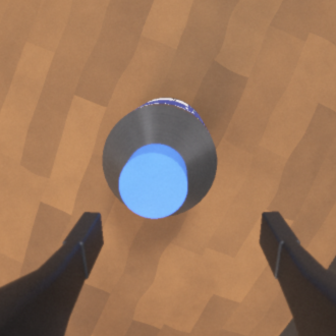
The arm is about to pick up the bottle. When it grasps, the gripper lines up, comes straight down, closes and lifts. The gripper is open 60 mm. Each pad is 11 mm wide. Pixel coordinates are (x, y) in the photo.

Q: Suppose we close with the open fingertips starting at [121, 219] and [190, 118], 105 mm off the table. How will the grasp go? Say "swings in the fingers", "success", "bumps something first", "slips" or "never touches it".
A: success
